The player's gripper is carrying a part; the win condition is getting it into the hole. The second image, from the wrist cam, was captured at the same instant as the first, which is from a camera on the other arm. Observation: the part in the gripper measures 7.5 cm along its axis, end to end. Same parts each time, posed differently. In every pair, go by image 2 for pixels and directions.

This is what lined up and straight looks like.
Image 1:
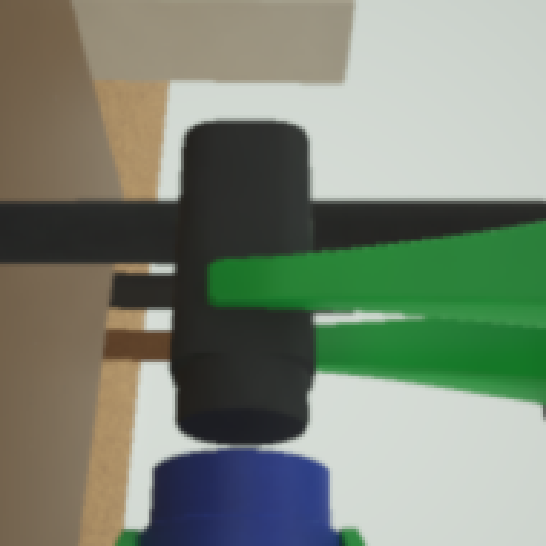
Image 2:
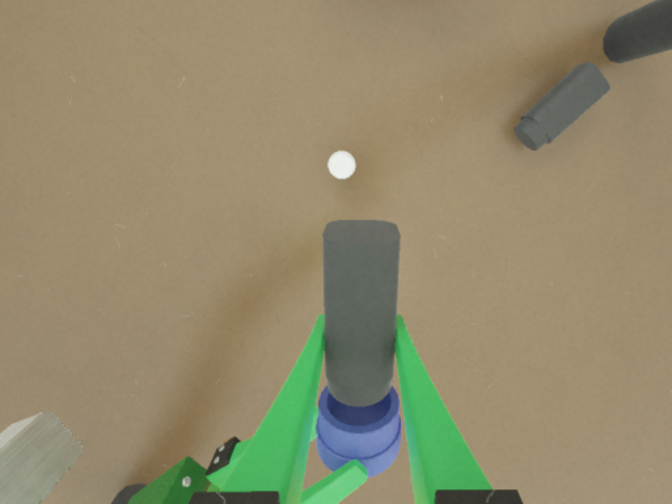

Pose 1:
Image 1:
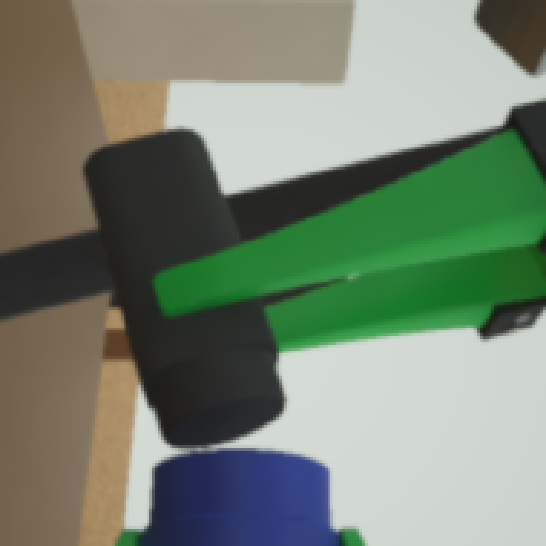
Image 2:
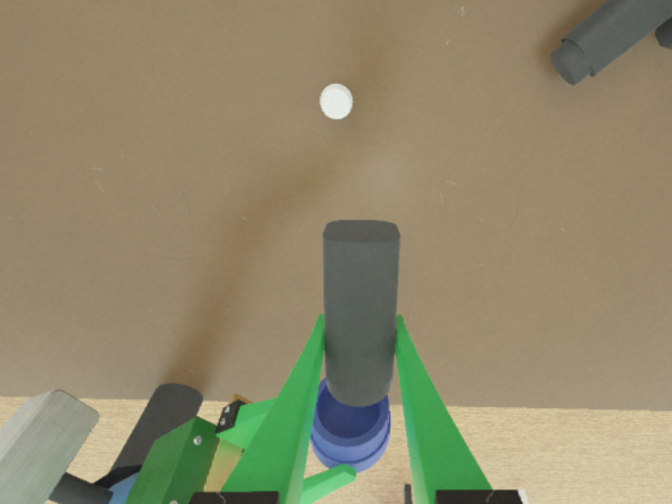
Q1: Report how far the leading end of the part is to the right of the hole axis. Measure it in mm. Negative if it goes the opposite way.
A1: +5
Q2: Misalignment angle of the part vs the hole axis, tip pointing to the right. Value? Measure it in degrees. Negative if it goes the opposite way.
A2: -1
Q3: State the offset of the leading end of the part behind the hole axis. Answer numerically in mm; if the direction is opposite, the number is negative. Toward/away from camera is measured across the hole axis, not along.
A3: +4
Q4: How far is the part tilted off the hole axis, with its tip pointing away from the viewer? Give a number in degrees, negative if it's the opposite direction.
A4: -18
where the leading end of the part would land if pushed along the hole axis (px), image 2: [359, 396]

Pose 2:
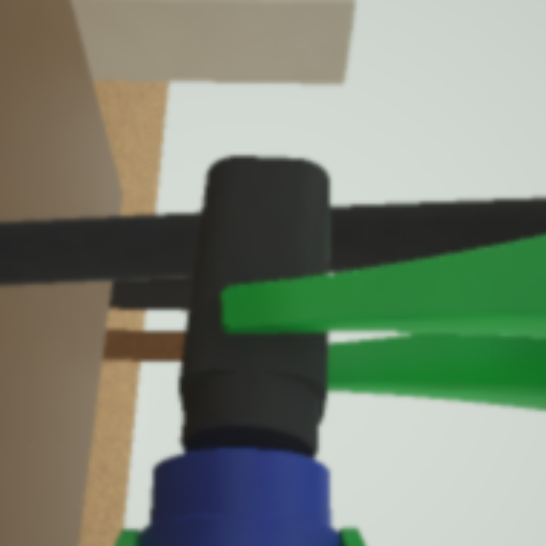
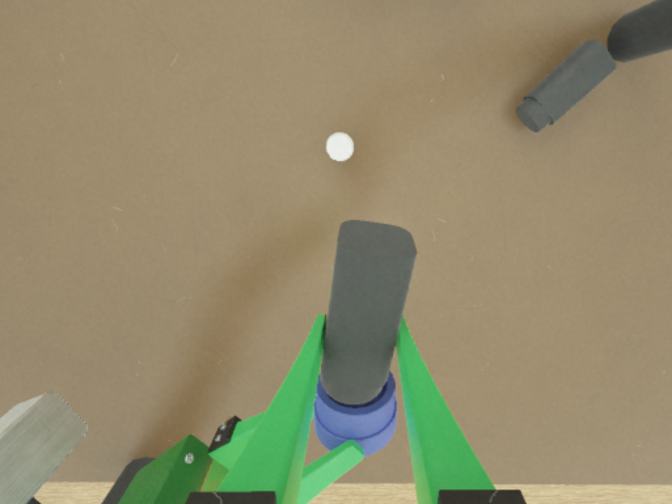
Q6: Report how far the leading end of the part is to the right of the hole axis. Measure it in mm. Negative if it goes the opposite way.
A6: -2
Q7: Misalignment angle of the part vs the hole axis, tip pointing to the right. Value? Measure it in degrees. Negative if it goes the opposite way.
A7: -7
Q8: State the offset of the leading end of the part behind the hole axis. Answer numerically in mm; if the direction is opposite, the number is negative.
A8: -2
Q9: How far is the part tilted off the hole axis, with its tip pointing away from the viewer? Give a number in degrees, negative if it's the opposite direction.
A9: +3
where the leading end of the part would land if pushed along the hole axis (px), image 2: [351, 384]
